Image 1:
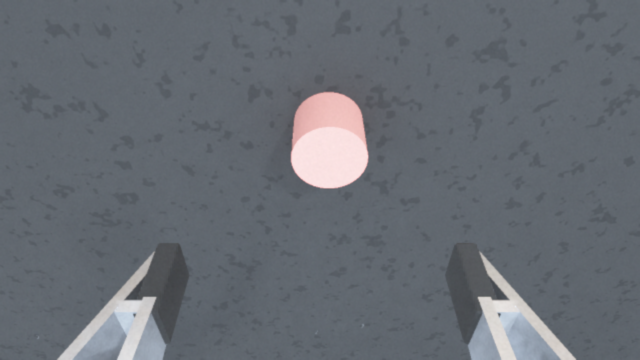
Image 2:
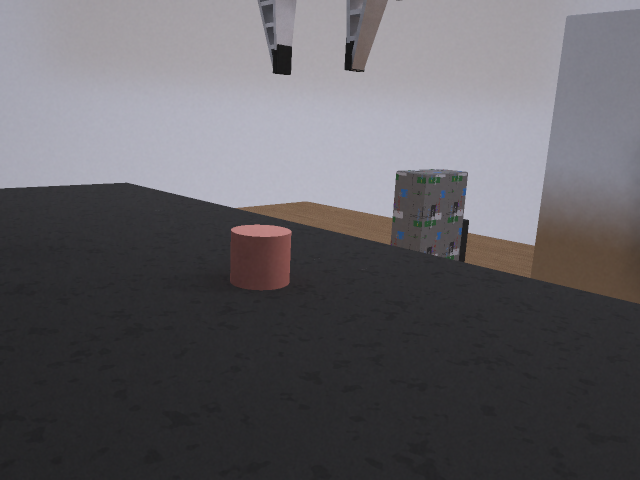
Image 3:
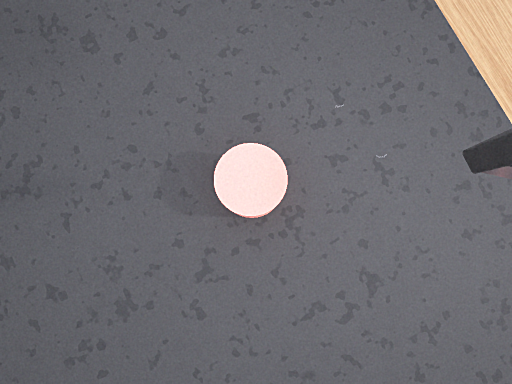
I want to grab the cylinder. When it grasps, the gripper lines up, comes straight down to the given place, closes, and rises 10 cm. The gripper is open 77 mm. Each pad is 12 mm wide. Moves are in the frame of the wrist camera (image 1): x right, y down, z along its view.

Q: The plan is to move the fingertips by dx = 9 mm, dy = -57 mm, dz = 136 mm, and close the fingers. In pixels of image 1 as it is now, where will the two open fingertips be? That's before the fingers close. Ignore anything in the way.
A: (270, 124) and (396, 124)

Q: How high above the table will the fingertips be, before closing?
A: 16 mm

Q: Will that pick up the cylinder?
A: Yes

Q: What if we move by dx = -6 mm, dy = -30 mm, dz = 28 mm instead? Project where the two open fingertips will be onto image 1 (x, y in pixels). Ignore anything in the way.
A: (192, 162) and (407, 162)
